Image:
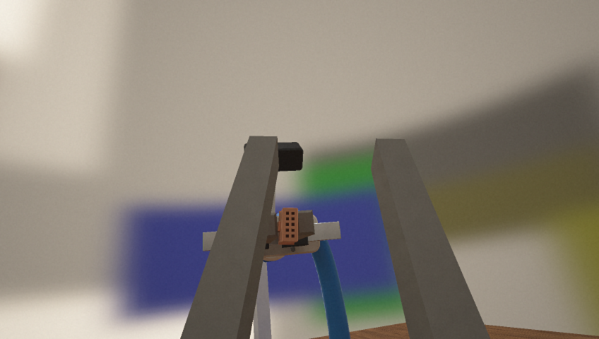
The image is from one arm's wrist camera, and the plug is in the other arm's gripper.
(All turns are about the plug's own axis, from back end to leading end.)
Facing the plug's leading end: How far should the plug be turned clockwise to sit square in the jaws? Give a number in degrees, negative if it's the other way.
-5
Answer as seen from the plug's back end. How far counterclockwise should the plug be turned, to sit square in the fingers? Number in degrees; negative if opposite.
-5
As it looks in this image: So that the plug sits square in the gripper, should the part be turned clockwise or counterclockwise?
Counterclockwise
